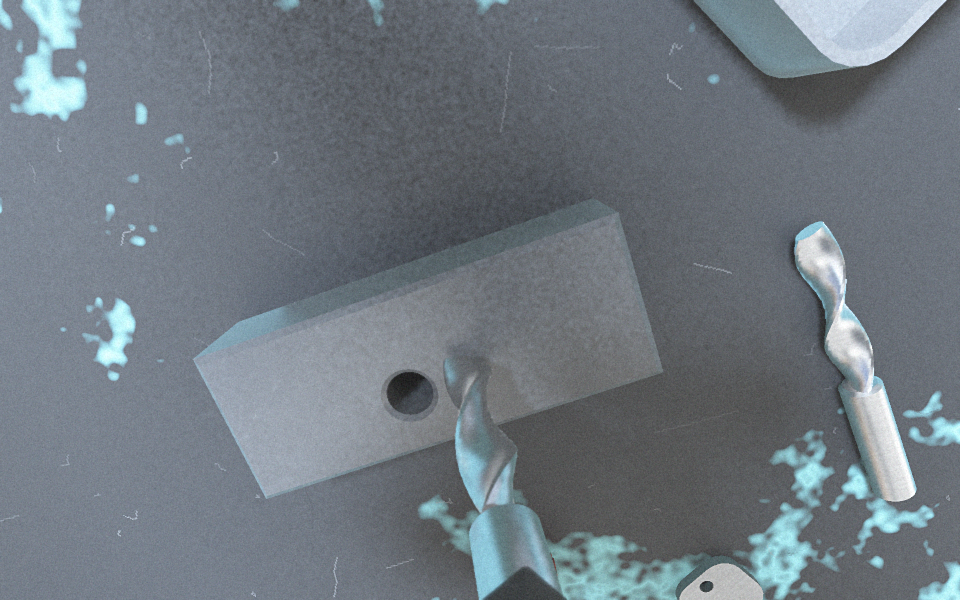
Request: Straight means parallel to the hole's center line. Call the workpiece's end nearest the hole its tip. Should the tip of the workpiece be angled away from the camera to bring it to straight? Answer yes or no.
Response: yes
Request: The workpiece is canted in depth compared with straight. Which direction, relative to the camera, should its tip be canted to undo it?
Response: Away from the camera
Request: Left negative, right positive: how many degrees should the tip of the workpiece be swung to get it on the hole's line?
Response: 8.6°
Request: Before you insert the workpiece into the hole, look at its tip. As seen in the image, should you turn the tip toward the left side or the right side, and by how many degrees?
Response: The right side, 8.6 degrees
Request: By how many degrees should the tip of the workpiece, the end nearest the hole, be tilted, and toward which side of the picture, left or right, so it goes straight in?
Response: 8.6° to the right
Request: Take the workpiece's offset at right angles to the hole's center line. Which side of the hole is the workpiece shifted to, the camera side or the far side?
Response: The camera side, 9.9 mm.
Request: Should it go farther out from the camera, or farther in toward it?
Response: Farther out from the camera, 9.9 mm.
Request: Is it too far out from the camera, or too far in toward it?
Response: Too far in toward the camera, 9.9 mm.
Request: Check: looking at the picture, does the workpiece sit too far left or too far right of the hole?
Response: Too far right
